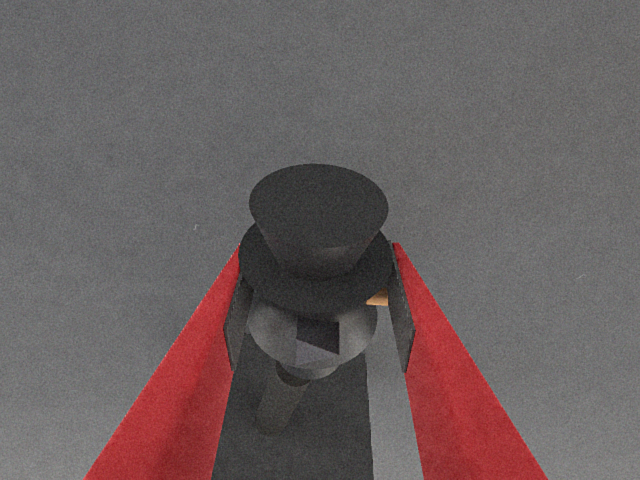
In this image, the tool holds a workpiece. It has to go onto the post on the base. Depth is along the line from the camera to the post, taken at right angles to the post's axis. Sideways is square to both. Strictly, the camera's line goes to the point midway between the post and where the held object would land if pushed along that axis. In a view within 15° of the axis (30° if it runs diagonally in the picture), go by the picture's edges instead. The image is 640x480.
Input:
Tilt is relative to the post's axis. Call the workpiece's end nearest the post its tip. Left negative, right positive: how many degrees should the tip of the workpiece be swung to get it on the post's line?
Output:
-12°
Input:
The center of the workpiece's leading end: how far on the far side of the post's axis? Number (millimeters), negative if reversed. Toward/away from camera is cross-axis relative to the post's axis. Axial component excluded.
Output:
0
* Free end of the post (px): [295, 367]
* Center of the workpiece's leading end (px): [310, 347]
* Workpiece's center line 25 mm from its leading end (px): [313, 297]
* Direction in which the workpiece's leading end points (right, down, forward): [-0.05, 0.73, 0.68]
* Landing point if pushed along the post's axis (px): [299, 370]
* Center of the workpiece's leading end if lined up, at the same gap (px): [305, 345]
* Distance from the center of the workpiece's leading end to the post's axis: 2 mm
